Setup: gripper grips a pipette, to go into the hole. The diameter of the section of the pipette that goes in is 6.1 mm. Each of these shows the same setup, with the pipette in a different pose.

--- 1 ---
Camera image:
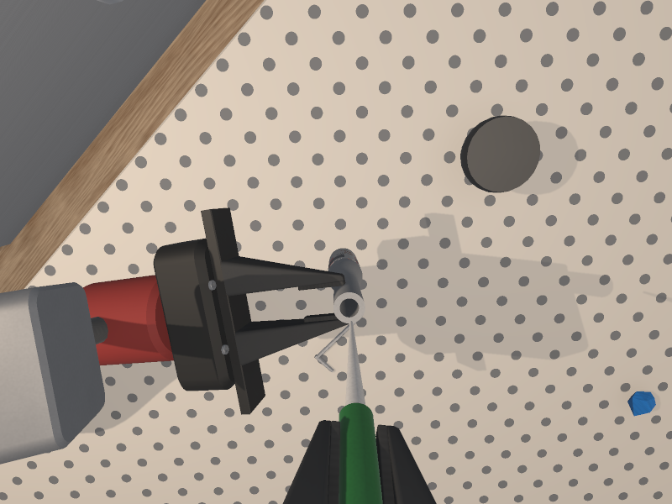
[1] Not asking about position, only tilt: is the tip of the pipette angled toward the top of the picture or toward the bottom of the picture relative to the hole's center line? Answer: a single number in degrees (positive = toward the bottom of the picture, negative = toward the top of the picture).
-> -11

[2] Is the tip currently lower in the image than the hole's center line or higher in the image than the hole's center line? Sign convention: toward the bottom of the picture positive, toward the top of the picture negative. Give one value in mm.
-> 0.5

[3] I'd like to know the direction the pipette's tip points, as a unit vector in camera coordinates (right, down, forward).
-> [0.02, -0.31, 0.95]

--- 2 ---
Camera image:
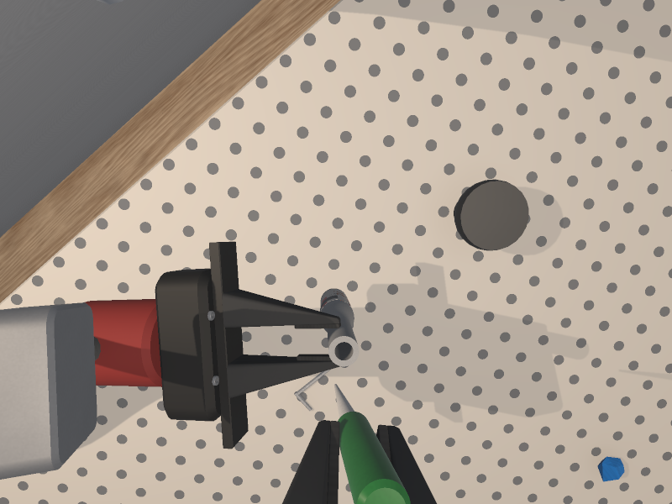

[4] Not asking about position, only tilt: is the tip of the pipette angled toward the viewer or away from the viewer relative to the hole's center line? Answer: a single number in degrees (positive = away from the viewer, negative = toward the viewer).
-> 7

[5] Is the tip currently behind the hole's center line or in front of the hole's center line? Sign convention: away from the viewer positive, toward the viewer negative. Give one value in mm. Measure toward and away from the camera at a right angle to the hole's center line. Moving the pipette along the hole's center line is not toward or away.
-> 5.9

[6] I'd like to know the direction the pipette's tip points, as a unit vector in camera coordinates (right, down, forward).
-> [-0.08, 0.10, 0.99]

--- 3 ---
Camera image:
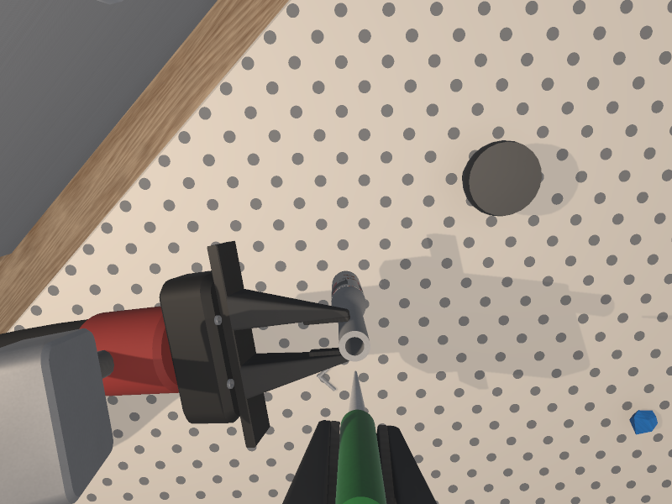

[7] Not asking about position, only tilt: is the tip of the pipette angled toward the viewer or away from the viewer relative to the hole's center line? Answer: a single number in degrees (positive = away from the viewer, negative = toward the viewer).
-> 8

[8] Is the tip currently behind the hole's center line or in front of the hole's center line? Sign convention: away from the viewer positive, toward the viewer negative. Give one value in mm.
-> 3.7

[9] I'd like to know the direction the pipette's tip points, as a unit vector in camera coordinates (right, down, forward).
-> [0.05, 0.02, 1.00]
